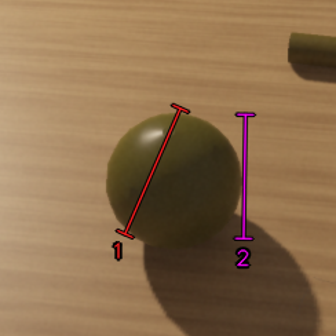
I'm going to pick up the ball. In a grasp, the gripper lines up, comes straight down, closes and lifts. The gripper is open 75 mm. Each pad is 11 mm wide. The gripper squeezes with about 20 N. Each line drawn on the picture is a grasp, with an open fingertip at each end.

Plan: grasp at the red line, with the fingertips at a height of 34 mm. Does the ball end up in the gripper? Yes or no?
Yes
